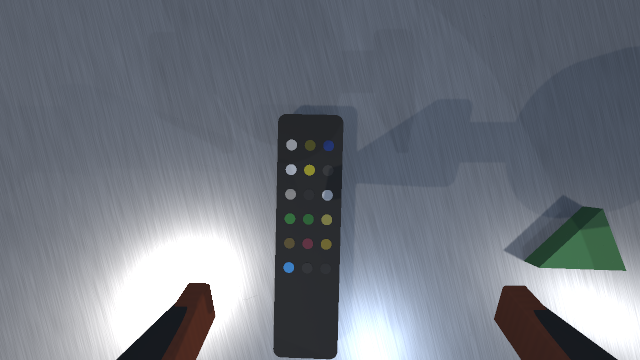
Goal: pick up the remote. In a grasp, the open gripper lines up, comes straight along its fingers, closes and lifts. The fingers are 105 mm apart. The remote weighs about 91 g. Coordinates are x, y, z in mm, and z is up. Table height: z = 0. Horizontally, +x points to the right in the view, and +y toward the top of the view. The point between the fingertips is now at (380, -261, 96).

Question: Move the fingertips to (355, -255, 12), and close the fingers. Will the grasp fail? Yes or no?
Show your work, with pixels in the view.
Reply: Open fingertips: (227, 235) and (383, 235)
Their height above the table: 12 mm
Way in: clear.
The fingers overlap it by 8 mm from their tips.
Width at the pads: 42 mm
Once gripped, the pads press on it head-on.
Weight: about 91 g
Center of mass: (308, 234)
The pads can hold that.
Answer: No
